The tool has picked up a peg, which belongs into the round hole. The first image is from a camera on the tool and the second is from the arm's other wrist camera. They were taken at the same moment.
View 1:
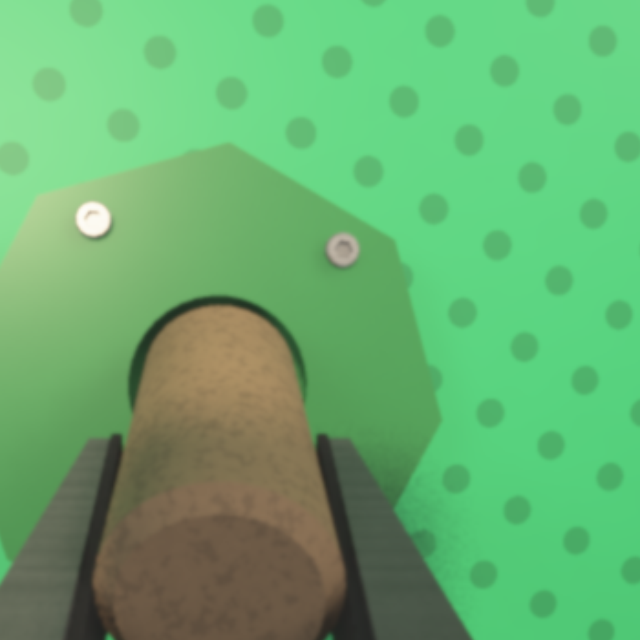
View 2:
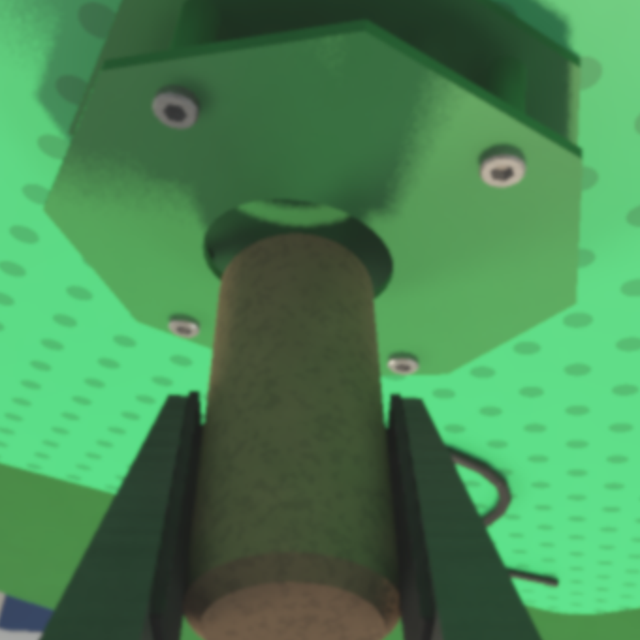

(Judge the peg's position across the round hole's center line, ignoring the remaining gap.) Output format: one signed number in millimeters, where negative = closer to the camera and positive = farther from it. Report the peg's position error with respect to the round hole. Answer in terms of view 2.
2

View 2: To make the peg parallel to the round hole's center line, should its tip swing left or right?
right

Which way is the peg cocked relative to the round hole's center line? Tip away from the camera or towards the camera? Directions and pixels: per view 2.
away
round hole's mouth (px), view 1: x=218, y=386
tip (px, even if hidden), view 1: x=219, y=373
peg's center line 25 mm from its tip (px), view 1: x=219, y=447
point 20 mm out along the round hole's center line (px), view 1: x=236, y=396
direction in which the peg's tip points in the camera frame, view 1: [0.00, -0.40, 0.92]
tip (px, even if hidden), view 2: x=296, y=290
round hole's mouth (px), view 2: x=297, y=263
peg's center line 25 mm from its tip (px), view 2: x=294, y=412
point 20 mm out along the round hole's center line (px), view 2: x=278, y=382
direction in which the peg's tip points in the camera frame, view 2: [0.00, -0.73, 0.68]
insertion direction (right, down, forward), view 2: [0.13, -0.90, 0.41]
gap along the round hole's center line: 3 mm
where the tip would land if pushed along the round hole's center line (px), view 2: x=299, y=271
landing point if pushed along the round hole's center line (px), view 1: x=216, y=372
